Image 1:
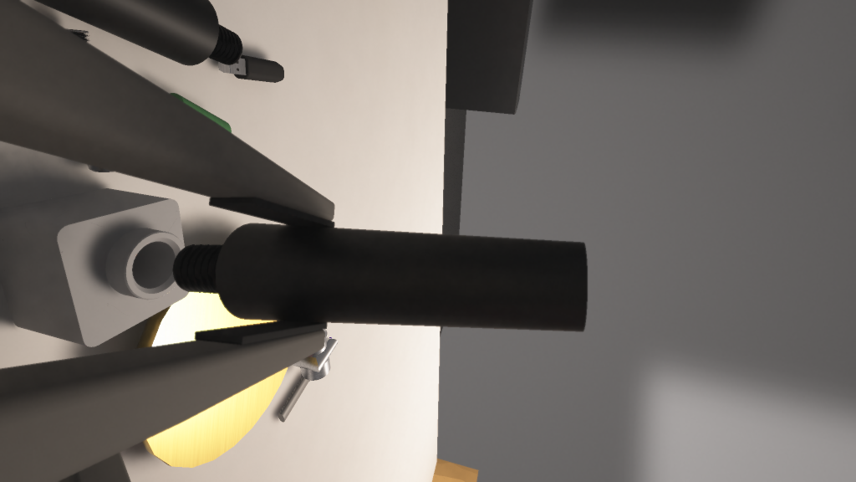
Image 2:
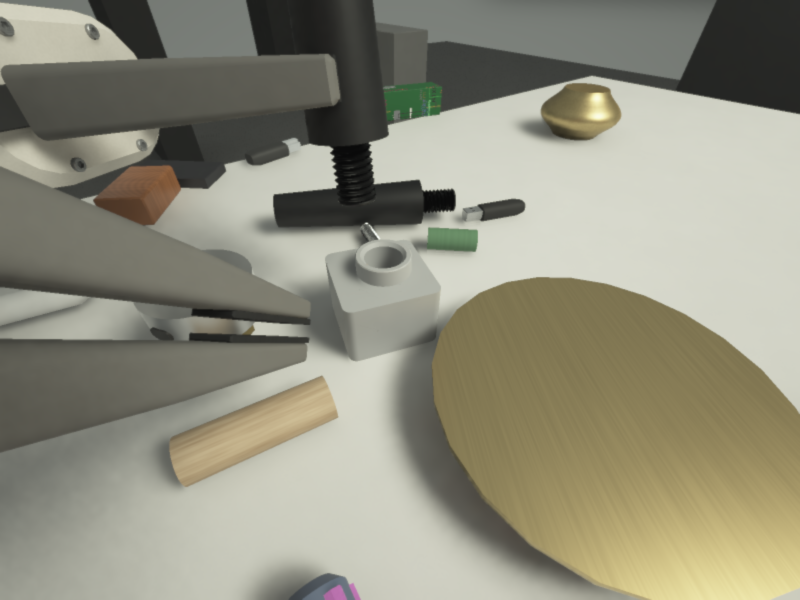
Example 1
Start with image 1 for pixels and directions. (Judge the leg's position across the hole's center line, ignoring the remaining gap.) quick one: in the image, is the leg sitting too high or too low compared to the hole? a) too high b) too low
a

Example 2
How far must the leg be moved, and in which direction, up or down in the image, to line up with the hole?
2 mm down

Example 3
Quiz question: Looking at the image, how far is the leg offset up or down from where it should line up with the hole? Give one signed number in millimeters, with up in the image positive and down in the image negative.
+2 mm

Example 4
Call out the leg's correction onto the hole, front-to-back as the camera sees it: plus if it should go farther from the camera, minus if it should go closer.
+11 mm

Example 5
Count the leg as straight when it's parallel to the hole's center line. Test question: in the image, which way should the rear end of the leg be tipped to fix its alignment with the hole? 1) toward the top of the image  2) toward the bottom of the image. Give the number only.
2

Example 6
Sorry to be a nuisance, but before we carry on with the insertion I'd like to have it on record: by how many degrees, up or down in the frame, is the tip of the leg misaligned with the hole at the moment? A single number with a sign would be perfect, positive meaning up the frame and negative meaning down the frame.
-7°

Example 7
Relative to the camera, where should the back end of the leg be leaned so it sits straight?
Away from the camera
